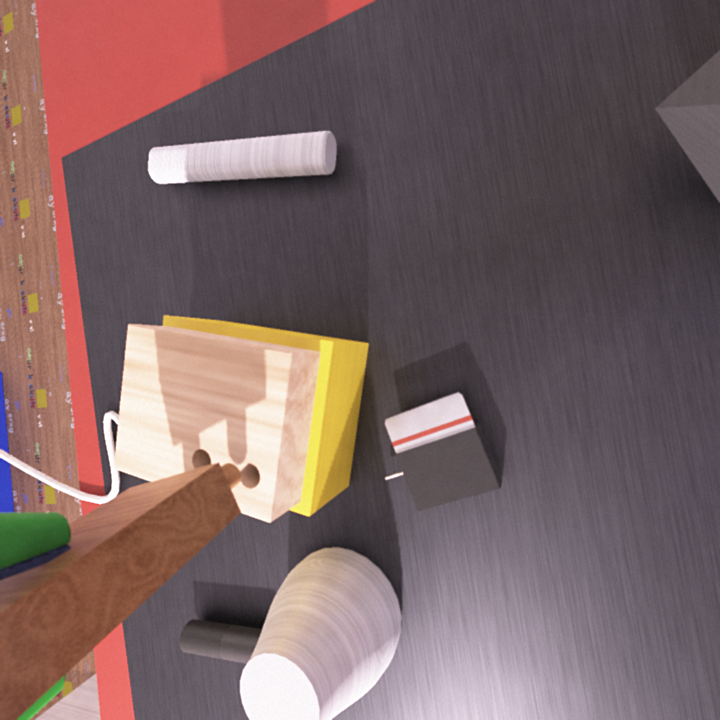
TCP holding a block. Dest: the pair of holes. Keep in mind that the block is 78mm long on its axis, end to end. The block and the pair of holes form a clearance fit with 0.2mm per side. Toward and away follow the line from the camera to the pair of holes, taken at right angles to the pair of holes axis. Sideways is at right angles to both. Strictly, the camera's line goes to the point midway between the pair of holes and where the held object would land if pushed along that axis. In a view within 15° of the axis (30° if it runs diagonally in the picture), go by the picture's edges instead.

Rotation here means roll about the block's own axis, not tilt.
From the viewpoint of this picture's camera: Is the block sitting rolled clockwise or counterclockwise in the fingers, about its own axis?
Counterclockwise
